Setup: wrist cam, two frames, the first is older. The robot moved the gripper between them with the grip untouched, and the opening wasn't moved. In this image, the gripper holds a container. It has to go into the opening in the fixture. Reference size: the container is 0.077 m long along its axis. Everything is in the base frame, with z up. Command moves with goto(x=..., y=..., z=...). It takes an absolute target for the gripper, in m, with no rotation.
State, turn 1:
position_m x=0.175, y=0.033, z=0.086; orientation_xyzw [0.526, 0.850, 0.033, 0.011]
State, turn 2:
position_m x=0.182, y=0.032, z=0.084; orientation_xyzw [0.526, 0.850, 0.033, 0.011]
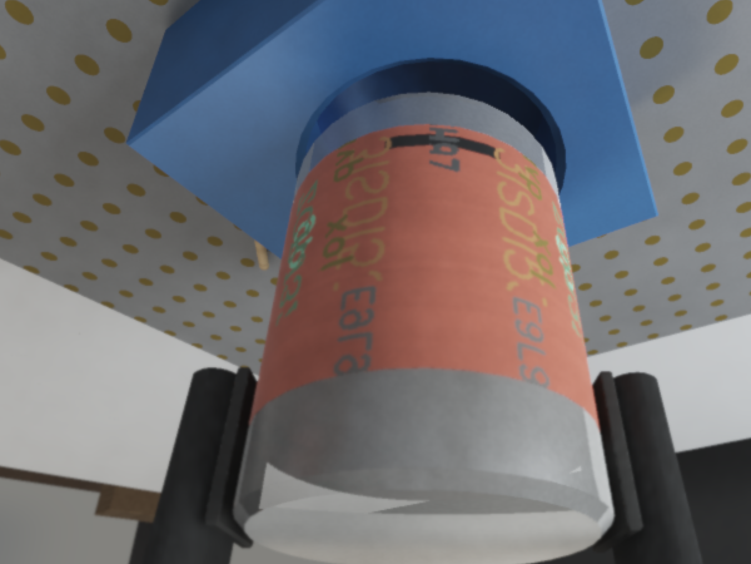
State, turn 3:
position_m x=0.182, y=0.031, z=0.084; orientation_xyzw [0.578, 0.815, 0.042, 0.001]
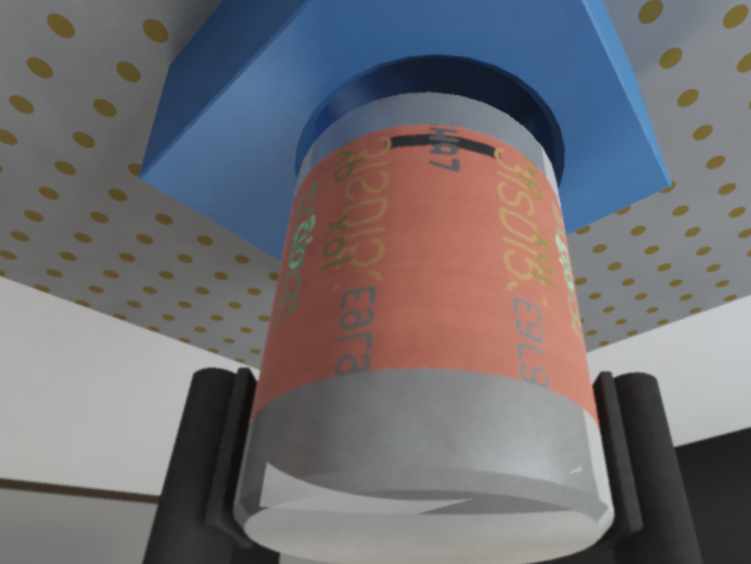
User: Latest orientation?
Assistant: [0.578, 0.815, 0.042, 0.001]

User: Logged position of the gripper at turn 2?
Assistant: x=0.182, y=0.032, z=0.084

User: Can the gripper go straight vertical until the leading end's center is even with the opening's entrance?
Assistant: goto(x=0.182, y=0.031, z=0.074)
